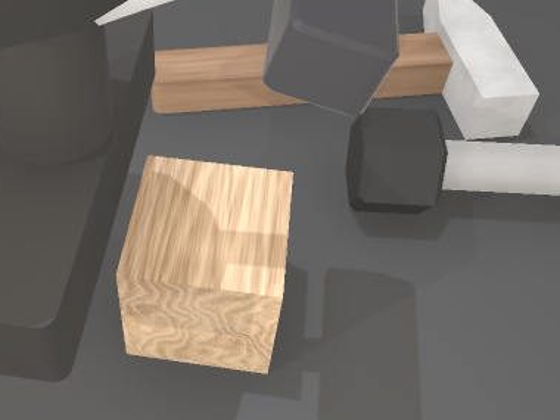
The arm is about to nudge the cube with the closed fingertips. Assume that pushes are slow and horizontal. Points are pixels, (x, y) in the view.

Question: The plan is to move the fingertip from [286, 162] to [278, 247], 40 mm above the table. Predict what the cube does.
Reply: It slides, and turns clockwise by about 35° (seen from above).
